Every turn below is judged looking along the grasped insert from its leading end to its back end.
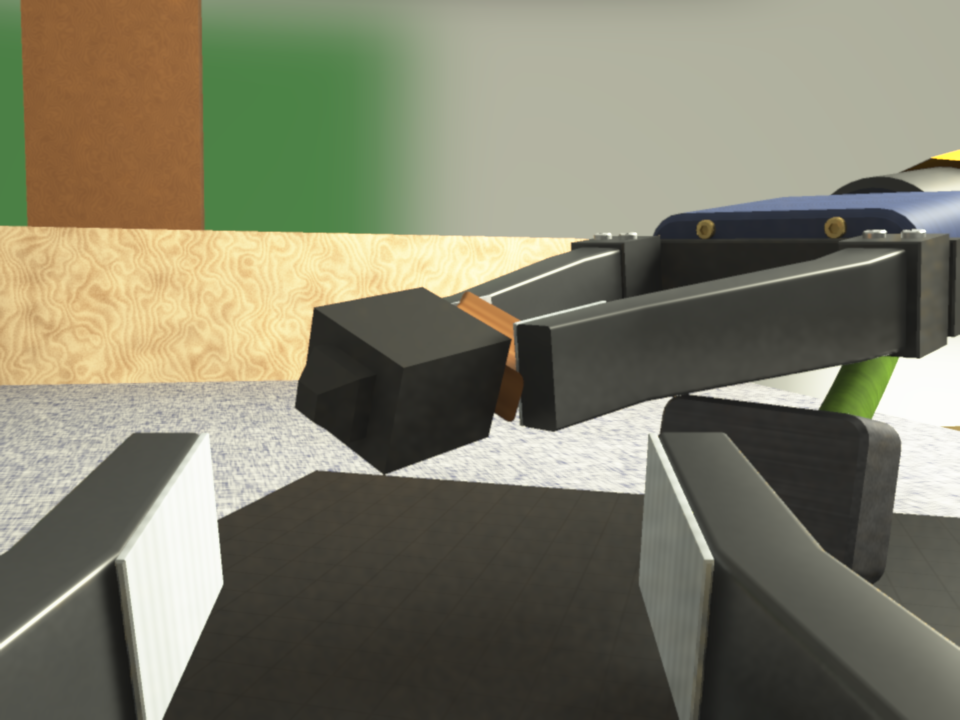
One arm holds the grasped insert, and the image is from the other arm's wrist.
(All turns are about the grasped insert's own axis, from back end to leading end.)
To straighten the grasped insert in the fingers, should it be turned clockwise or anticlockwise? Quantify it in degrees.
anticlockwise, 22°
